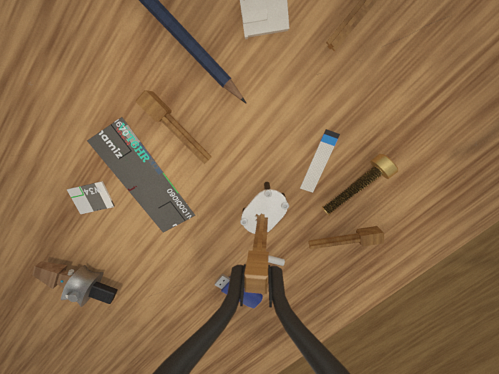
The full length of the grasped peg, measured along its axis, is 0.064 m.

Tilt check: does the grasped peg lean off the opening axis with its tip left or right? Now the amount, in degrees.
Right, 5 deg
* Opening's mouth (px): [259, 217]
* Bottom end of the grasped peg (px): [262, 218]
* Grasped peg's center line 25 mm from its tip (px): [260, 238]
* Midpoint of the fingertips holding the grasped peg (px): [257, 267]
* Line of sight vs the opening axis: 29 deg
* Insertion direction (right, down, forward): [0.00, -0.34, 0.94]
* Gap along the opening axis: 7.1 mm
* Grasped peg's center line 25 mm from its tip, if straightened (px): [263, 237]
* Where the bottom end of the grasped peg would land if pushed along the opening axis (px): [262, 214]
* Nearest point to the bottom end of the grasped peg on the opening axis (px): [259, 222]
